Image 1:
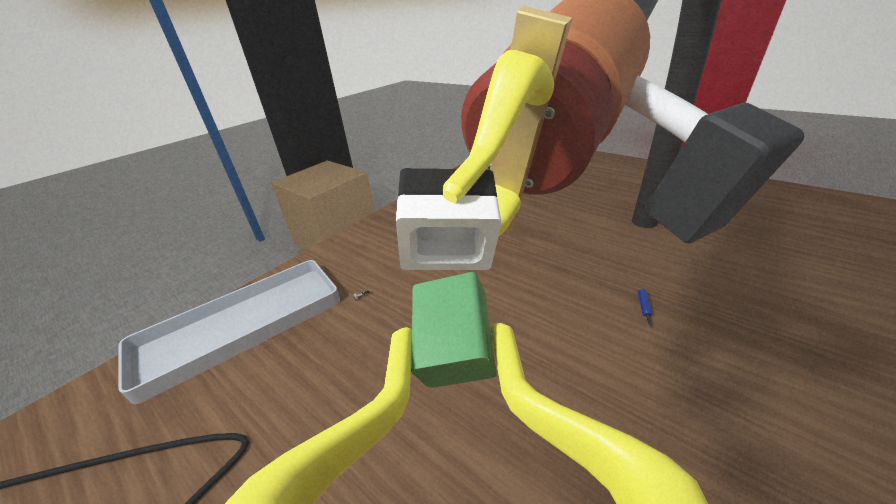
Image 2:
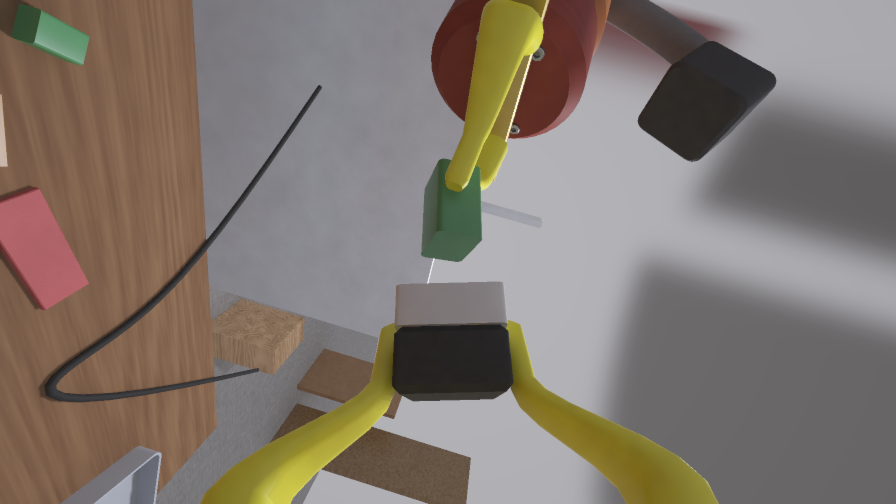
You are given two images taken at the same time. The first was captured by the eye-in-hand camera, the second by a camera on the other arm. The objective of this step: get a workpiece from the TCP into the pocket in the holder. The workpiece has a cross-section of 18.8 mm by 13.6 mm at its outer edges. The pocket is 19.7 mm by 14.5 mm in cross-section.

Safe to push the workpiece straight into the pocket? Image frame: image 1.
Not yet. Swing the workpiece's rear end 2° away from the viewer, pivoting on its leading end. Turn it 20° clockwise, as seen from its rear end. Then guide it straight in.
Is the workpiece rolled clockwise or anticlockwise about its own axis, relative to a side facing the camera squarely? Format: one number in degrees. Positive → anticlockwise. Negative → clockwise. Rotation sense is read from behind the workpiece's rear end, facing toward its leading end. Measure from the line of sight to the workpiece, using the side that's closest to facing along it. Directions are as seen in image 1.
15
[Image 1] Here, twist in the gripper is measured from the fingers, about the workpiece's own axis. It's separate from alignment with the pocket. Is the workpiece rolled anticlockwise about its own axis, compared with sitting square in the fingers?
Yes
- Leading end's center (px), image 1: (449, 291)
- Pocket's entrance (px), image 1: (447, 246)
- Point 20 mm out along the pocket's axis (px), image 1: (449, 301)
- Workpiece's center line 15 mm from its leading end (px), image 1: (452, 339)
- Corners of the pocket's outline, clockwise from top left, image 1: (415, 231), (480, 231), (475, 260), (416, 260)
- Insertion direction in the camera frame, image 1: [-0.03, -0.79, 0.62]
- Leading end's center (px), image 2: (450, 247)
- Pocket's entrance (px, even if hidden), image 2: (450, 302)
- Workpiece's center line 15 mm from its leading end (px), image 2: (450, 204)
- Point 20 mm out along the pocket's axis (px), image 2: (448, 238)
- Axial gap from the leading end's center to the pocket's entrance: 17 mm
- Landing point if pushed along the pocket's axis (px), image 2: (451, 302)
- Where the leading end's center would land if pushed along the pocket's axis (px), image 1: (448, 245)
